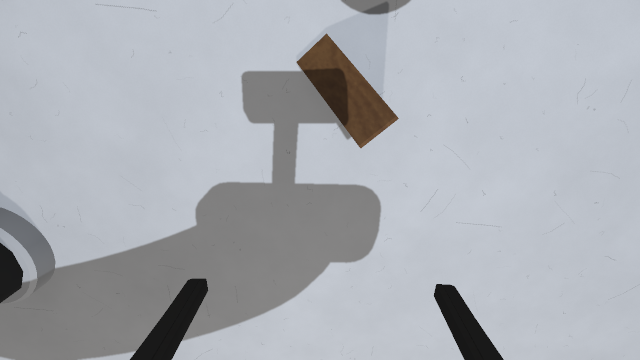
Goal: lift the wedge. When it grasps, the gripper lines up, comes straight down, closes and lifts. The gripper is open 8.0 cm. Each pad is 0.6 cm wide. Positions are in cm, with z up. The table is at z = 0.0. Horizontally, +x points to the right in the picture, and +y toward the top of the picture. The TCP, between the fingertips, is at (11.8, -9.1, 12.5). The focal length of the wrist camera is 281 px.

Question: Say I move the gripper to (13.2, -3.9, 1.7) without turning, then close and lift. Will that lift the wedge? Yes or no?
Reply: Yes
